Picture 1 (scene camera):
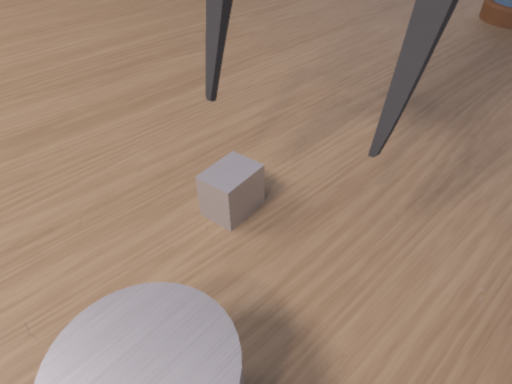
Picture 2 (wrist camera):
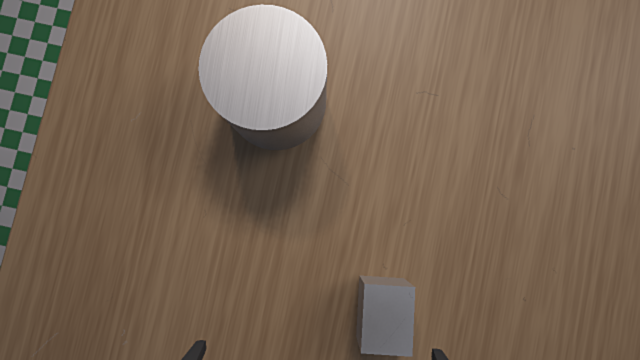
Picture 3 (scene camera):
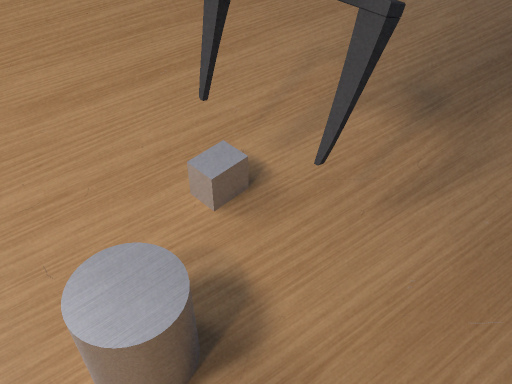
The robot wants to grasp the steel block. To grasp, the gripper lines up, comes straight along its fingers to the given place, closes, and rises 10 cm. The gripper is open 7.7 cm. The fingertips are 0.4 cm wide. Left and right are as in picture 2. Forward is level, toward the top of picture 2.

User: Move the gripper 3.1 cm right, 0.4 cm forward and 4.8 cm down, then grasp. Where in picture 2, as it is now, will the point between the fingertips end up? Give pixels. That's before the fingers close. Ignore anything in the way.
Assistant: (386, 306)

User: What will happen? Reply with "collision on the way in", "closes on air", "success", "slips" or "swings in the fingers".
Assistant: success

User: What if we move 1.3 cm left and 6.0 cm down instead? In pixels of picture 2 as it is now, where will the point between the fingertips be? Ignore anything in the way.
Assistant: (293, 309)

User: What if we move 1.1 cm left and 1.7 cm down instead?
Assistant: (290, 334)

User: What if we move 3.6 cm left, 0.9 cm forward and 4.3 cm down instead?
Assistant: (239, 297)
